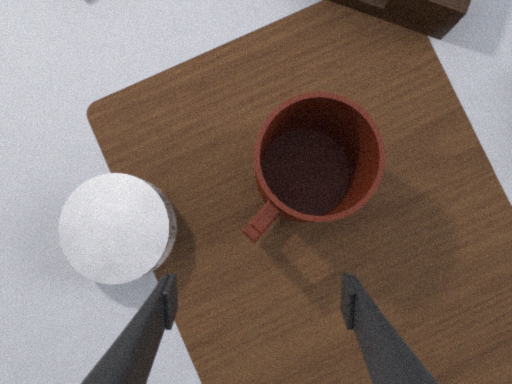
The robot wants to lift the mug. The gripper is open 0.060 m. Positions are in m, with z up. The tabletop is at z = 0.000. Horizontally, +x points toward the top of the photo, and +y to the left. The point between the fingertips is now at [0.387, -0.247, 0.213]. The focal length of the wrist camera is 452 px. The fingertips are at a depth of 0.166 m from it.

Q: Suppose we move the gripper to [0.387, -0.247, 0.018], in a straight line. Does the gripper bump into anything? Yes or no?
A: No
